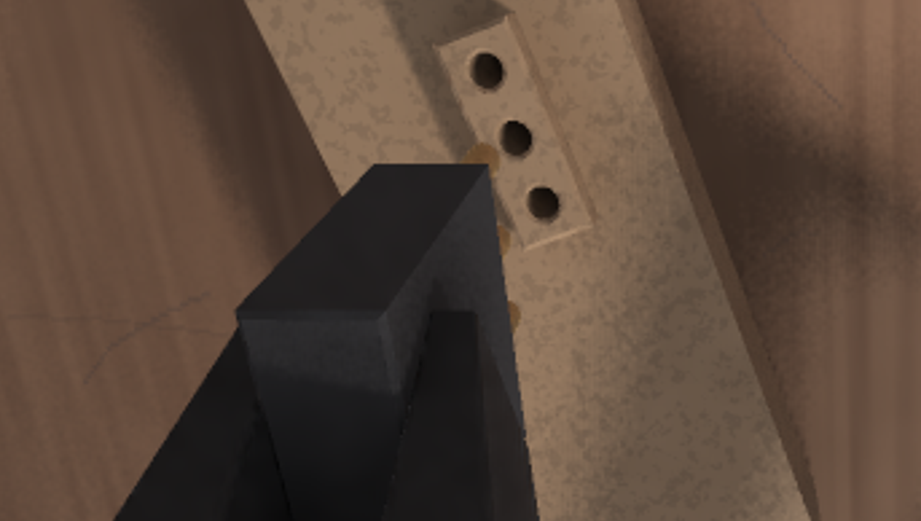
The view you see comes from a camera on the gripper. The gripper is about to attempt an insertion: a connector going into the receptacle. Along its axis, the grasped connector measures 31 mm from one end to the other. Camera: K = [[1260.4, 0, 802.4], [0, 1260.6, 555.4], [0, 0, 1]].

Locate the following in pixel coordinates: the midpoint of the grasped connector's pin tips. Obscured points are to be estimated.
(495, 239)

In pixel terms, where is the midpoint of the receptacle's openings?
(514, 138)

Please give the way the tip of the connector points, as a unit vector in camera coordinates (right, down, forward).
[0.00, -0.56, 0.83]

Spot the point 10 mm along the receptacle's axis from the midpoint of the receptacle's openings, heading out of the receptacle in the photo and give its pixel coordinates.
(491, 157)

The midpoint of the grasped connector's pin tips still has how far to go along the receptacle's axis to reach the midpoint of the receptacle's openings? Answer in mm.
Hard to tell when looking along the axis: roughly 13 to 24 mm. A side view would help.

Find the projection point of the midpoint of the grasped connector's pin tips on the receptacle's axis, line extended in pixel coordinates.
(468, 177)

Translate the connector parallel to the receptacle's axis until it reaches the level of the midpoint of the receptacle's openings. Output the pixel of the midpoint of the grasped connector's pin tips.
(535, 191)

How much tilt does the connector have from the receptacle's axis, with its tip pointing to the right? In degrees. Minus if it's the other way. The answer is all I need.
3.2

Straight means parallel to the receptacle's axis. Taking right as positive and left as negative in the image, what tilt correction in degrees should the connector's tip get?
-3.2°

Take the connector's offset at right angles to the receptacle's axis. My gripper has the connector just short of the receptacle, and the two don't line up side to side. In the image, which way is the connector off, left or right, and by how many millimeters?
Right, 1.3 mm

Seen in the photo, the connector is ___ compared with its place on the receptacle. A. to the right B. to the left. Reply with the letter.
A

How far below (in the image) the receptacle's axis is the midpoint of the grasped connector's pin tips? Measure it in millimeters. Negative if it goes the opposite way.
3.9

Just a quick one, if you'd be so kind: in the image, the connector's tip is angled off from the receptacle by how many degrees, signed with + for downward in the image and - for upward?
-8.5°

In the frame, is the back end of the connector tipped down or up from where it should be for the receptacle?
down

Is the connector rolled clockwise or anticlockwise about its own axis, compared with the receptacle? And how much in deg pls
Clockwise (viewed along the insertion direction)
Clockwise, 18.8°

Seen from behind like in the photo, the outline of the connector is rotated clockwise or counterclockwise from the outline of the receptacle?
clockwise
